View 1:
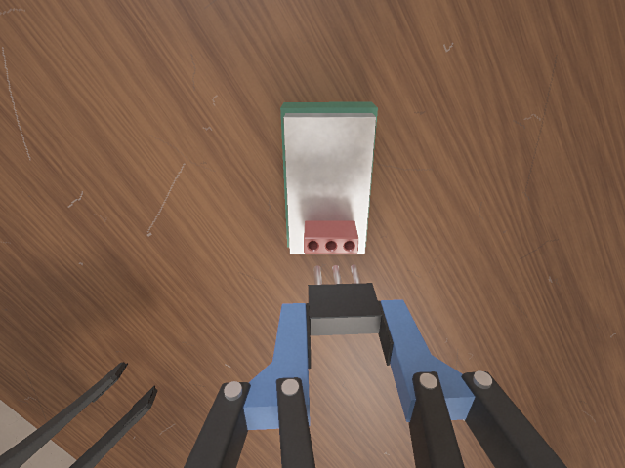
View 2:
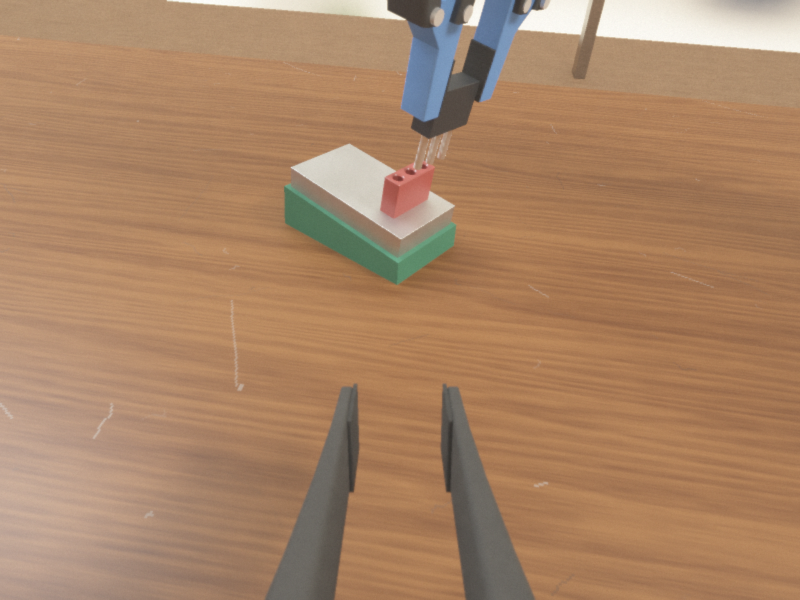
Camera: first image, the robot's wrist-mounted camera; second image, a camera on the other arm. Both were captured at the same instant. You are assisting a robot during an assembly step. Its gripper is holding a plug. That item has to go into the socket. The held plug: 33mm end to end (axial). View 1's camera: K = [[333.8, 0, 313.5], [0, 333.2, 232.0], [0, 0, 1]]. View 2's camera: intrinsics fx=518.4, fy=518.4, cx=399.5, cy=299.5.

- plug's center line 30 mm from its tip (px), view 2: [449, 90]
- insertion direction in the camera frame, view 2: [-0.15, 0.70, 0.70]
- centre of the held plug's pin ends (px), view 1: [335, 268]

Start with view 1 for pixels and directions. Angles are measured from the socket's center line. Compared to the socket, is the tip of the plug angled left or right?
Left.

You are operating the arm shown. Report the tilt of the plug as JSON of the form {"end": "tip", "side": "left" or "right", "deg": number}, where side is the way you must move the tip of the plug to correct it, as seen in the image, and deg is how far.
{"end": "tip", "side": "right", "deg": 3}
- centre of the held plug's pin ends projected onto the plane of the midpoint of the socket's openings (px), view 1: [334, 259]
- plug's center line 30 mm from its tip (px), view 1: [344, 319]

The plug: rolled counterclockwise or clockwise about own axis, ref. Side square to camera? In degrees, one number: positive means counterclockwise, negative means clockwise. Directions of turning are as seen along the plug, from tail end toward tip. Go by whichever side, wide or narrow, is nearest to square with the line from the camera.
-9
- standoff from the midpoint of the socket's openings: 7 mm
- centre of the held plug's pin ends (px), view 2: [429, 162]
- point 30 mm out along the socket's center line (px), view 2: [423, 101]
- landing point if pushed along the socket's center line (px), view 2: [426, 177]

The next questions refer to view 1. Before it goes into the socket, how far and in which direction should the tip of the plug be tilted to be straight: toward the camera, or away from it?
2° away from the camera

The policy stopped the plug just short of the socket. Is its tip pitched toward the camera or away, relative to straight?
Its tip is pitched toward the camera.

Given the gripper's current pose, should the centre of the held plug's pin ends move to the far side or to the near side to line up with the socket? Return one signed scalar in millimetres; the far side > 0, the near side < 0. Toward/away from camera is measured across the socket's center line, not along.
-7

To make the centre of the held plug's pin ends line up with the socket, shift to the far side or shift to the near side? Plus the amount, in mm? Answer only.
near side, 7 mm
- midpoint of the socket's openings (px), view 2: [410, 171]

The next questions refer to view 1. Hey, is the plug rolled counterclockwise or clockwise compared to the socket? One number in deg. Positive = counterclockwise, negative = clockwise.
0
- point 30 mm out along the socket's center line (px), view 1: [334, 289]

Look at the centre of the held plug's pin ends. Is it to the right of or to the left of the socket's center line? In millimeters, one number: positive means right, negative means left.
1

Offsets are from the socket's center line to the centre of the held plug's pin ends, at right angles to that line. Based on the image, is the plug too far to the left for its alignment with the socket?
No
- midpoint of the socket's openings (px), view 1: [331, 246]
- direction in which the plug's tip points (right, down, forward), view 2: [-0.21, 0.70, 0.68]
